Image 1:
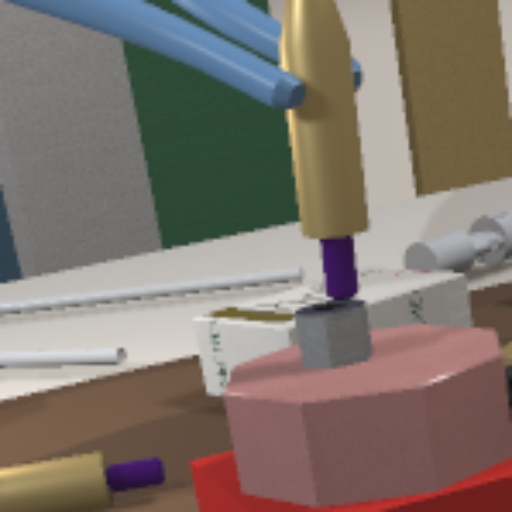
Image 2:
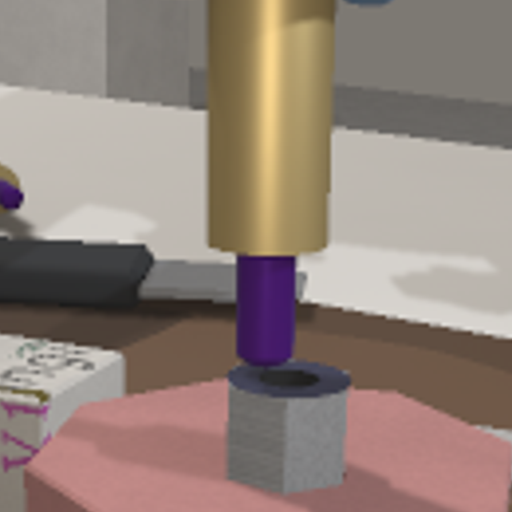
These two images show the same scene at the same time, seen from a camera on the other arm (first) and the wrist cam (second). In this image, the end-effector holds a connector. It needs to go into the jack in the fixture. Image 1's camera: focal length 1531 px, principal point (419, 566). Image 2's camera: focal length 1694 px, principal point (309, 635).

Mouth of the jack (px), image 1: (330, 307)
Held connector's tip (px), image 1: (343, 297)
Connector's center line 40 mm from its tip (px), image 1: (315, 48)
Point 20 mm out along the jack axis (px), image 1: (310, 186)
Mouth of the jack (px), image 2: (289, 378)
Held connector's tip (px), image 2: (264, 362)
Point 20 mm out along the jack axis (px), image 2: (297, 161)
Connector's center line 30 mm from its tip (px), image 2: (271, 24)
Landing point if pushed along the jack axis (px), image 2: (264, 373)
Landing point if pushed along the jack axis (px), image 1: (344, 304)
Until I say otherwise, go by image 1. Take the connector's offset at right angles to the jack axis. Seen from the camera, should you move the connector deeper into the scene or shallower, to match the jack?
Shallower
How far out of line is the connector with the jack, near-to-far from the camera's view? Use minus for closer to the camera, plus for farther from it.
+1 mm
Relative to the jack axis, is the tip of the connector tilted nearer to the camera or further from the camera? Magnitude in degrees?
Further, 1 degree
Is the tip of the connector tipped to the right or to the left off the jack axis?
Left
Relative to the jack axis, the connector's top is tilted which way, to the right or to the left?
Right
